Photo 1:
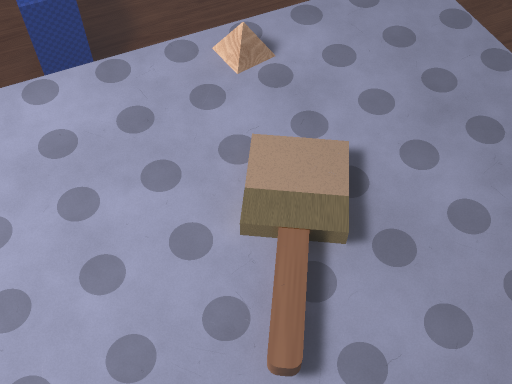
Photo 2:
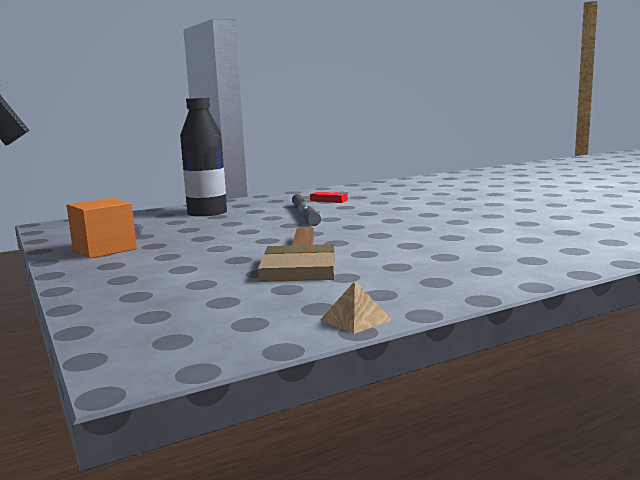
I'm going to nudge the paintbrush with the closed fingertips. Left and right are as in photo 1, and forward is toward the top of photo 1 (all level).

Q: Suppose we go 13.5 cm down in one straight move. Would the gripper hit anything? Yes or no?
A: Yes
